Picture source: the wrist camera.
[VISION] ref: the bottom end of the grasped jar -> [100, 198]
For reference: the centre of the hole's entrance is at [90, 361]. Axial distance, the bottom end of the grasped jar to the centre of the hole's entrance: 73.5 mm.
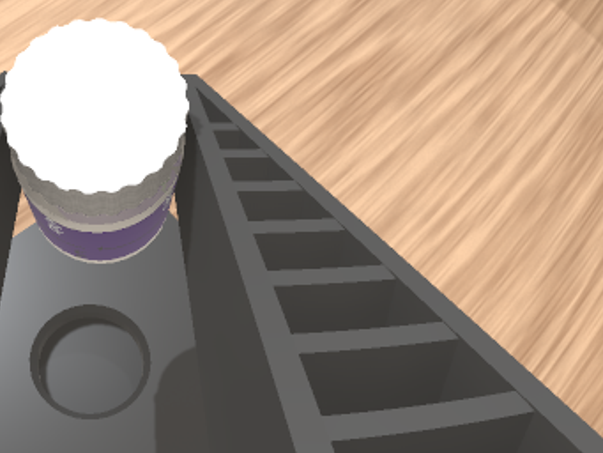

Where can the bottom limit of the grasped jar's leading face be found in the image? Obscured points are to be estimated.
[101, 254]
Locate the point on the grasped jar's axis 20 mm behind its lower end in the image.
[98, 166]
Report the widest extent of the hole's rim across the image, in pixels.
108
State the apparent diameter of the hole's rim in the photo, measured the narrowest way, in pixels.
102
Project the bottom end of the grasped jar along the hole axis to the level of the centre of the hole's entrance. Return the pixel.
[100, 298]
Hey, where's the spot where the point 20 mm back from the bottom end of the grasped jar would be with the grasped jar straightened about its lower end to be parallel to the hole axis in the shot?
[100, 151]
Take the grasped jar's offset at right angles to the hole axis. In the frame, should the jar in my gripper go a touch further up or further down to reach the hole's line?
down
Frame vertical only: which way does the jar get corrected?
Toward the bottom
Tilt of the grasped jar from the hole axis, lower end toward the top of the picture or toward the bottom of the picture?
up
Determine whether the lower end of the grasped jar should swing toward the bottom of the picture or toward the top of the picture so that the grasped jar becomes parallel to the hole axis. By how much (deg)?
7.2° down
